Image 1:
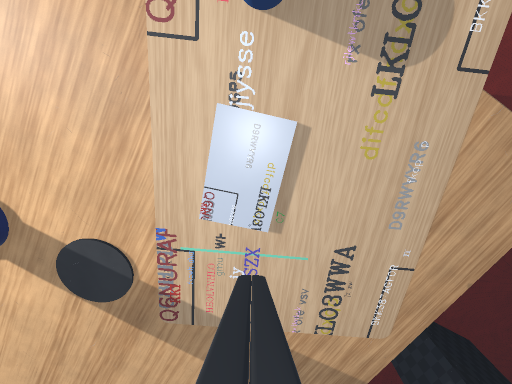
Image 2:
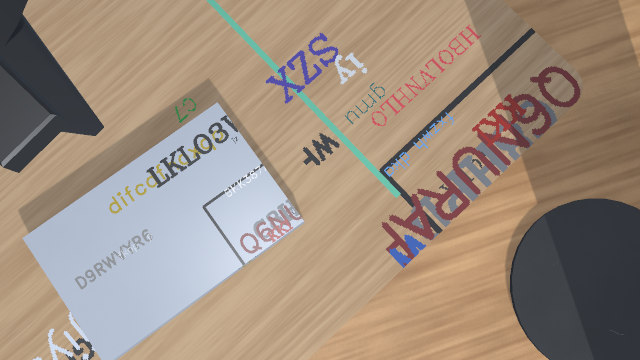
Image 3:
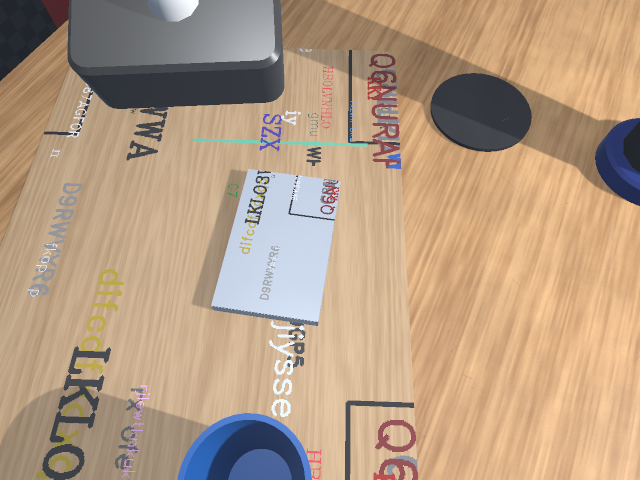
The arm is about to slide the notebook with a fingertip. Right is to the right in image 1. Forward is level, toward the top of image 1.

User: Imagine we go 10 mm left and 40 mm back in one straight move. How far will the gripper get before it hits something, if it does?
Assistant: All the way
